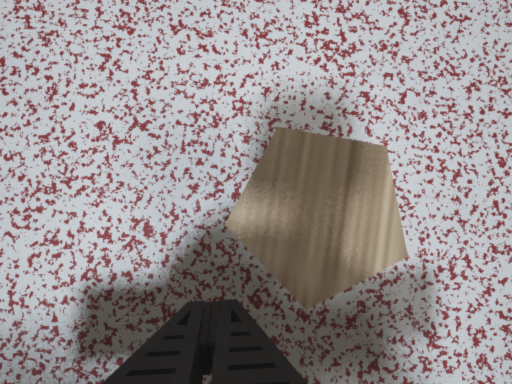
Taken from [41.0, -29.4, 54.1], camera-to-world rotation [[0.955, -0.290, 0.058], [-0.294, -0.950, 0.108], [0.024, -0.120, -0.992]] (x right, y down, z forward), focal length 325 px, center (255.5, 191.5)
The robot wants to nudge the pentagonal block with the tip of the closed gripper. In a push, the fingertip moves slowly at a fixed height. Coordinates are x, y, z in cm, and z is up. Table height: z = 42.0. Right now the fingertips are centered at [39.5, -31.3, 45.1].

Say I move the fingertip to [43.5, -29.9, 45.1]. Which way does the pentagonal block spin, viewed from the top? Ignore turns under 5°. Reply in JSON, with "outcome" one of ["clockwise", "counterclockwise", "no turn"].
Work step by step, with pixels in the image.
The push goes from [214, 314] to [338, 220].
In the image, it goes mostly right.
The center of mass is at [308, 214]. Projected to the push's height, it's at [317, 212].
The push's line passes below the center of mass.
Pushing right, below the center of mass, turns it counterclockwise.
Answer: {"outcome": "counterclockwise"}

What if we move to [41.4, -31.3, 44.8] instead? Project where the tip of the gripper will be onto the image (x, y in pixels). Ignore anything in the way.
[278, 291]

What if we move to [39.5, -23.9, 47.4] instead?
[109, 10]

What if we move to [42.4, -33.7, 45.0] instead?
[341, 370]

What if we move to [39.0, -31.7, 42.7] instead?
[209, 314]

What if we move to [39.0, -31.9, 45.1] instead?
[201, 346]

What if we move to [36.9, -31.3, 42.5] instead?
[148, 319]

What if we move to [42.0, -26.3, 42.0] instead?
[248, 145]
